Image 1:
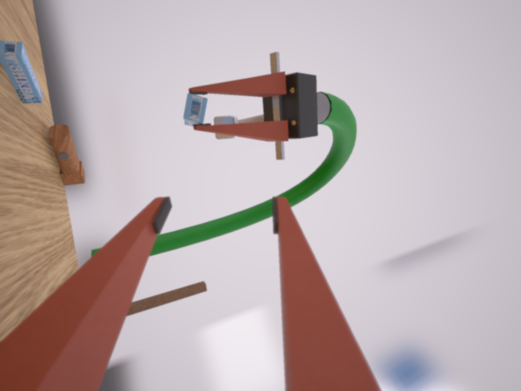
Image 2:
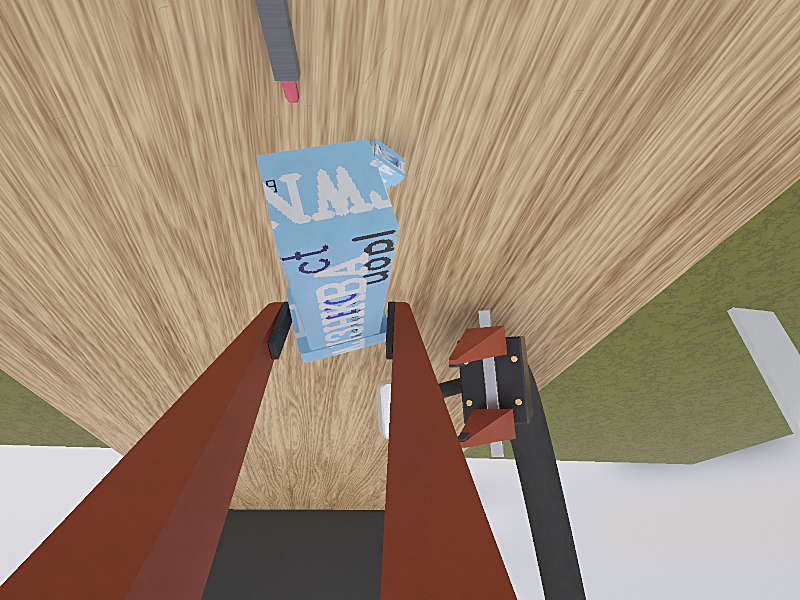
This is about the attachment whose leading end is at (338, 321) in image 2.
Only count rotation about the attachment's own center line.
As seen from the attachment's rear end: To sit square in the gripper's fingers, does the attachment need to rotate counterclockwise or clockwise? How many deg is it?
Clockwise, 17 deg

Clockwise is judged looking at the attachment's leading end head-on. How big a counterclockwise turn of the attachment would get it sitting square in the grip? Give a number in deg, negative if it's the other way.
17

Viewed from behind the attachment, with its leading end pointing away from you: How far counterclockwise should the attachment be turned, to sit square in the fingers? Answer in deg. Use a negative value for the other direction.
-17

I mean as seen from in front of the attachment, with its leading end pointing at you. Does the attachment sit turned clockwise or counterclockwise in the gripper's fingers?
Clockwise
